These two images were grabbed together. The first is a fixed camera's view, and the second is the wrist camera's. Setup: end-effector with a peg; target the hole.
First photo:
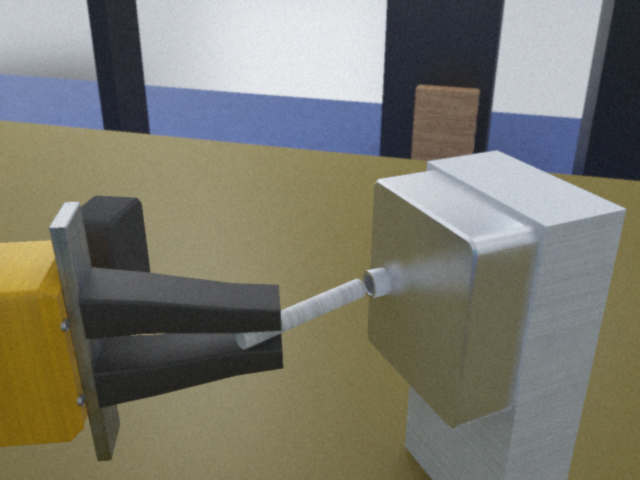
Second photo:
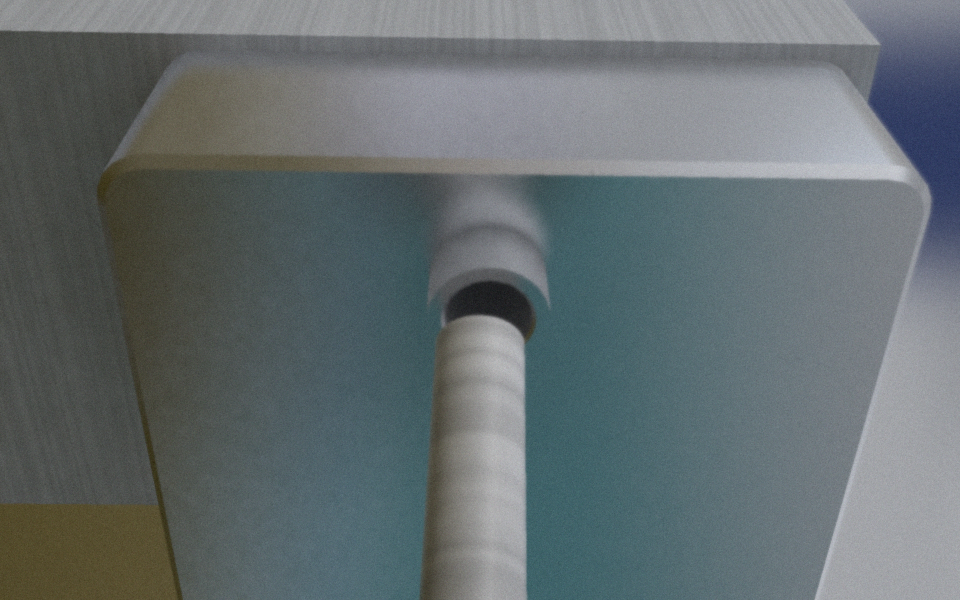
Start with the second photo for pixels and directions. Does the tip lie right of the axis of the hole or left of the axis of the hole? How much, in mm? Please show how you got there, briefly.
Tip at (479, 344), hole at (488, 320)
Gap along the axis ≈ 4.6 mm
Pushed straight in, it lands at (479, 317)
Its miss has a component of 9.0 px left
Scale that way ≈ 10.06 px/mm
Offset = 9.0 / 10.06 = 0.9 mm
So: 0.9 mm left
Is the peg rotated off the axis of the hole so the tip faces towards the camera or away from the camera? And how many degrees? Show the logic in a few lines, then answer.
If it were straight, the peg would be seen about 36° from end-on
It's seen about 50° from end-on
Its tail end leans 50 - 36 = 14° away from the camera, so its tip points towards the camera
So: 14 deg towards
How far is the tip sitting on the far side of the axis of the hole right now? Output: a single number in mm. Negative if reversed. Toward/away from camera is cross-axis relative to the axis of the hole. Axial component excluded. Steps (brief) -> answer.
The second photo: tip at (479, 344), hole at (488, 320)
The first photo: tip at (359, 288), hole at (368, 284)
Let g be the gap along the axis, d the offset away from the second photo's camera, and s the offset to the right in the second photo
s ≈ -0.9 mm
In the second photo it looks 2.3 mm out along the axis: 0.57 g + 0.82 d + 0.01 s = 2.3
In the first photo it looks 4.4 mm out along the axis: 0.9 g - 0.37 d - 0.22 s = 4.4
Solving: g = 4.5 mm, d = -0.3 mm
So: -0.3
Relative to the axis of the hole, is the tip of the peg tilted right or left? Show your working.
Tip at (479, 344)
20 mm back along its center line: (474, 528)
If it were straight, that would be at (481, 492)
The difference has a component of 7.7 px left
At about 12.21 px/mm, that's 7.7 / 12.21 = 0.6 mm
Its tail end leans asin(0.6 / 20) = 2° that way, so its tip points right
So: right
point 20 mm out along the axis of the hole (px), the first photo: (328, 293)
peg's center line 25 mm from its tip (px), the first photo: (314, 307)
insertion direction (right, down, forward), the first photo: [0.91, -0.18, 0.38]
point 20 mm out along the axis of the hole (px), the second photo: (491, 456)
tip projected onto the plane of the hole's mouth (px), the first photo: (368, 285)
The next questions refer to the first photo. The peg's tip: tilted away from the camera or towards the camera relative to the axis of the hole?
away
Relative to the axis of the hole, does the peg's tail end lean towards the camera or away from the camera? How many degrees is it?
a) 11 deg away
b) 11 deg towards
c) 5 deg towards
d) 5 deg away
b
